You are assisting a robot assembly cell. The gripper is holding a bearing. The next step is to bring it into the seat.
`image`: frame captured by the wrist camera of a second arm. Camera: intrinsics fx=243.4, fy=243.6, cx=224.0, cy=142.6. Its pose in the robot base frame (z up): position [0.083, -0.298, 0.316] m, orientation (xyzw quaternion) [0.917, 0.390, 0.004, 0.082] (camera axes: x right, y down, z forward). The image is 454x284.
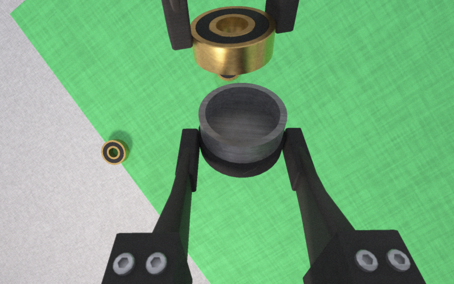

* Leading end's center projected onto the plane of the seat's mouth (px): (232, 90)
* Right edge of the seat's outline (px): (280, 112)
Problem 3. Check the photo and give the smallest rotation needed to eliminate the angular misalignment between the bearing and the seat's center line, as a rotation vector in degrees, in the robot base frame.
[0, 2, -2]
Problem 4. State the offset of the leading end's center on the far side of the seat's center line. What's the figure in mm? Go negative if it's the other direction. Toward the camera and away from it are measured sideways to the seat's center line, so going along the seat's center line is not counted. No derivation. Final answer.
14.0
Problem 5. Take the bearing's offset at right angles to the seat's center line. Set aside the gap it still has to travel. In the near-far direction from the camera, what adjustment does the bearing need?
Move it nearer the camera.
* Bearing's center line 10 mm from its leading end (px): (232, 27)
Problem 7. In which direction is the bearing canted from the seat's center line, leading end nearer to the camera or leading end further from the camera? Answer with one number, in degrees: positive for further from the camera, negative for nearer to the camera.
-1.4
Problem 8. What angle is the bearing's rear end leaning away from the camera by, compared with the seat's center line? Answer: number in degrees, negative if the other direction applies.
1.4
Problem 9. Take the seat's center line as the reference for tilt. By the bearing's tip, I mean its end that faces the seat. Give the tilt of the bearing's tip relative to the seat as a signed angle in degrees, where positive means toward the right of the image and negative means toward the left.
+2.4°
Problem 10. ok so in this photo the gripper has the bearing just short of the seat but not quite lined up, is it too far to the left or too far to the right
too far to the left
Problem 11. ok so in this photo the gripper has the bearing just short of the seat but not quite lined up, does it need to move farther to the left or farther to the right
farther to the right
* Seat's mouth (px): (242, 111)
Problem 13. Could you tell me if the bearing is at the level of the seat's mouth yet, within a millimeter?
No
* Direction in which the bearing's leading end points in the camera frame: [0.05, 0.62, 0.78]
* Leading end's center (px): (232, 51)
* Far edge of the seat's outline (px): (242, 86)
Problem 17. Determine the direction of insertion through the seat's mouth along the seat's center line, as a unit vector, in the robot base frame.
[0.50, -0.52, -0.69]
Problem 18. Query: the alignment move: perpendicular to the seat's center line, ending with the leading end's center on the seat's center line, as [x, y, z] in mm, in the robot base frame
[10.5, -3.4, 10.1]
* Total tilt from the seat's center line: 2.8°
